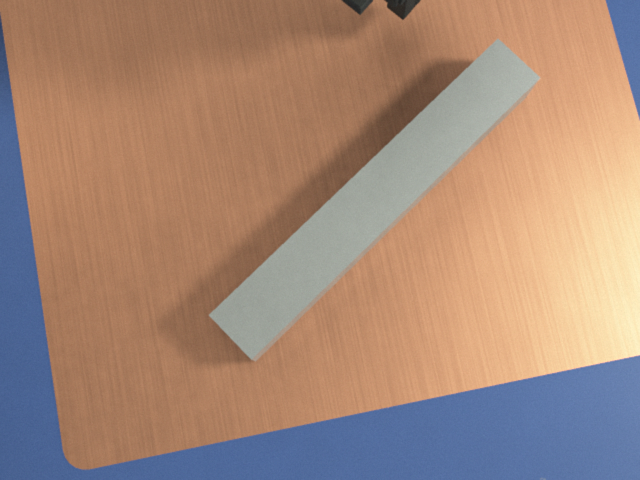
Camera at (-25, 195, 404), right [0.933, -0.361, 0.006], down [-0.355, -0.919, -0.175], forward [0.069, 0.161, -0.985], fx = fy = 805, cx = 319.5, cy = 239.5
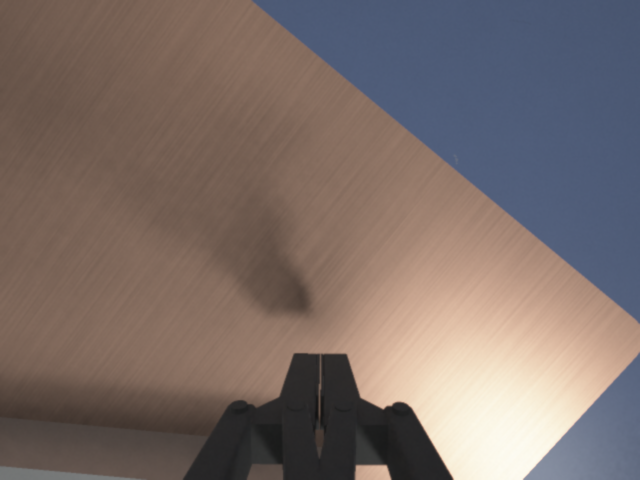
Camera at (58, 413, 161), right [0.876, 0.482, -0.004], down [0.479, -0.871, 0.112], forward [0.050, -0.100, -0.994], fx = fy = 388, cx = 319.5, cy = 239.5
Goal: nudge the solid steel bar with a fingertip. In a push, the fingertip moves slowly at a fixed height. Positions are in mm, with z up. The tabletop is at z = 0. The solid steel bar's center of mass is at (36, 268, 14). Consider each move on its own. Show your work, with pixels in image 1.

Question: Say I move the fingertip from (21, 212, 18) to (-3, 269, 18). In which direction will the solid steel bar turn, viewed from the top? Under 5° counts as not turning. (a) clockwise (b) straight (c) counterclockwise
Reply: Center of mass: (377, 199)
Path: (392, 314) to (303, 224)
Looking along the push, its line passes 35 mm left of the center of mass.
Pushing on the left turns it clockwise.
Answer: a

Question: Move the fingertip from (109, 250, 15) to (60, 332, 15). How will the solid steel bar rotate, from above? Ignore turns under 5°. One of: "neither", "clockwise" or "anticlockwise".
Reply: Center of mass: (377, 199)
Path: (526, 181) to (372, 68)
Looking along the push, its line passes 53 mm right of the center of mass.
Pushing on the right turns it counterclockwise.
Answer: anticlockwise
